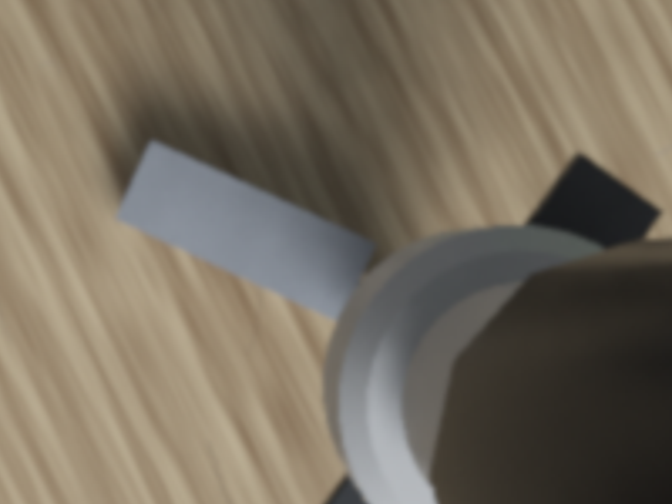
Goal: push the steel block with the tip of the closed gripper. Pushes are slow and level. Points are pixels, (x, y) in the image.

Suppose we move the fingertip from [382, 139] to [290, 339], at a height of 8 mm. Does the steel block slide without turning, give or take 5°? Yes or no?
No
